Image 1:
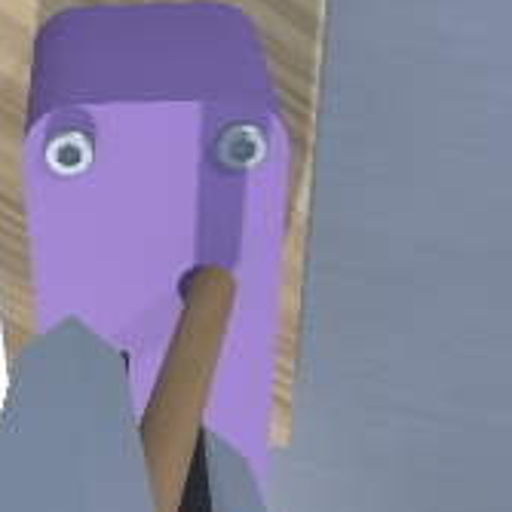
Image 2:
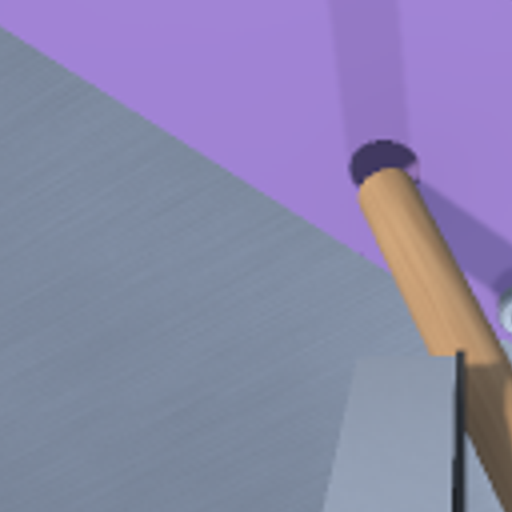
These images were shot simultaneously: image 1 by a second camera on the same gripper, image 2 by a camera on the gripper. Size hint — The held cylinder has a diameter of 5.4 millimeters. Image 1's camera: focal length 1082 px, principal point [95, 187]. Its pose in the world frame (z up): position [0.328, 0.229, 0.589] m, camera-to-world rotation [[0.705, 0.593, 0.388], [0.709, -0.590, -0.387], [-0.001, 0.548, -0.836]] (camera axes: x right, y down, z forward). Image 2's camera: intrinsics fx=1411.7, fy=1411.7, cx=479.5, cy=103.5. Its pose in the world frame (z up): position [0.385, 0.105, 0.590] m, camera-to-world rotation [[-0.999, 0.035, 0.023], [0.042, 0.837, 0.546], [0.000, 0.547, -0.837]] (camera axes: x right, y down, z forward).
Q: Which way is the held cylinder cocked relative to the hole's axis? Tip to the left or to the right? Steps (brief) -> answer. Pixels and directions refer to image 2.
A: Tip at [385, 190]
30 mm back along its center line: [499, 416]
If it were straight, that would be at [362, 433]
The difference has a component of 135.4 px to the right
At about 13.42 px/mm, that's 135.4 / 13.42 = 10.1 mm
Its tail end leans asin(10.1 / 30) = 20° that way, so its tip points to the left
Answer: Left
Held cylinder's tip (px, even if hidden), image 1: [214, 284]
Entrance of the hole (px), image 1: [203, 286]
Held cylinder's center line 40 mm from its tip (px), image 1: [158, 461]
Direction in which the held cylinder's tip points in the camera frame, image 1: [0.23, -0.30, 0.93]
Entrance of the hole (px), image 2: [385, 170]
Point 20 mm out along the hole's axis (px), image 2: [371, 317]
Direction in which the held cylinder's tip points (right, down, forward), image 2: [-0.34, -0.52, 0.79]
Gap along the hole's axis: 0.9 mm
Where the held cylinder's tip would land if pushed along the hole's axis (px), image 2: [385, 184]
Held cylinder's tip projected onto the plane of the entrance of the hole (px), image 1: [214, 280]
